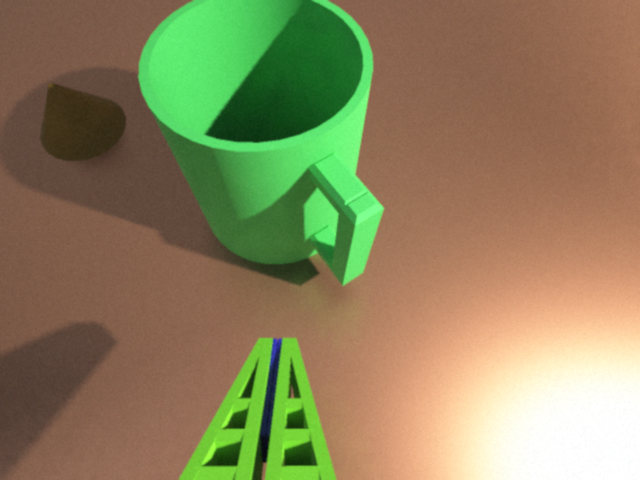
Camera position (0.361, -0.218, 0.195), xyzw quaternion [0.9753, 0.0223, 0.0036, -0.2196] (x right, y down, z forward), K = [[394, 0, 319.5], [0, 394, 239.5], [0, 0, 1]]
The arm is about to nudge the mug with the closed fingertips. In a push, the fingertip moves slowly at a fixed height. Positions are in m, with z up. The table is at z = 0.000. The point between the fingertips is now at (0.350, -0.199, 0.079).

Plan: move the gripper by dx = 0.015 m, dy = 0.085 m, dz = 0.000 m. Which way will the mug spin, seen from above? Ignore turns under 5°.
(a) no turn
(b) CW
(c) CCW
c

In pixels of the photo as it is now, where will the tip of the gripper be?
(338, 124)

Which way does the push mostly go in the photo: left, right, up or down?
up

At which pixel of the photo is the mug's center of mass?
(278, 161)

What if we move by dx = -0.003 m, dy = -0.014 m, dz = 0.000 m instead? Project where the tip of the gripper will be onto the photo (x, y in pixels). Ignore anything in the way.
(262, 403)

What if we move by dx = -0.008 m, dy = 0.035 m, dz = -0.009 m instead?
(265, 250)

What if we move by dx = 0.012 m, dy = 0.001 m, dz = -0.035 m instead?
(317, 365)

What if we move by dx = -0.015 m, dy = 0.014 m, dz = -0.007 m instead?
(238, 307)

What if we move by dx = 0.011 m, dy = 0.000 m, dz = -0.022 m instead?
(317, 363)

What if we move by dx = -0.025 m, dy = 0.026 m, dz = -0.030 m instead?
(226, 293)

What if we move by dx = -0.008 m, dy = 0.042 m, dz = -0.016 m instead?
(269, 243)
